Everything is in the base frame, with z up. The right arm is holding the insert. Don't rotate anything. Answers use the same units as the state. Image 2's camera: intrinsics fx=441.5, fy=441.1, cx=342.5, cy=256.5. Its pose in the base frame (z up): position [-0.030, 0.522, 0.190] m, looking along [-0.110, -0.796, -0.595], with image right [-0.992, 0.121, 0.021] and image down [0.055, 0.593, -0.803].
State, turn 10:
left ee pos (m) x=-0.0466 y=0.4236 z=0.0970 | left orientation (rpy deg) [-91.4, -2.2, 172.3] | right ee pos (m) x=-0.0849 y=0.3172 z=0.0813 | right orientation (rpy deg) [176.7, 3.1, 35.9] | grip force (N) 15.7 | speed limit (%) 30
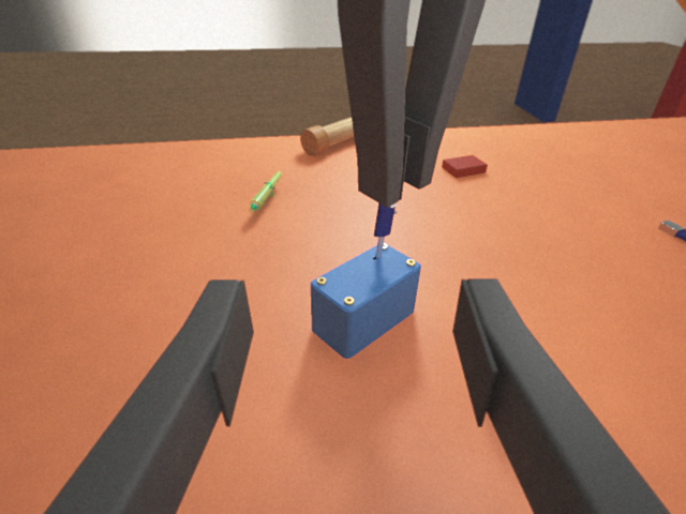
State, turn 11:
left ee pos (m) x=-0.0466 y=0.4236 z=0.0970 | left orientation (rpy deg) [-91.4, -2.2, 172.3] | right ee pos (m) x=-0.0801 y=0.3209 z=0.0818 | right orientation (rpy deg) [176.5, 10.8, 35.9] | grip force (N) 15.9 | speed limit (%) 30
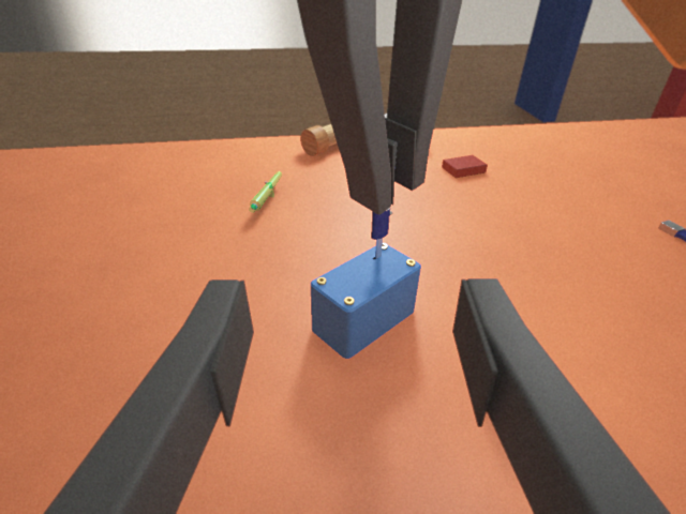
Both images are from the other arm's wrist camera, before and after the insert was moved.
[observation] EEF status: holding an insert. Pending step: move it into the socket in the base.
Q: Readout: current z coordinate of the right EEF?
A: 0.0818
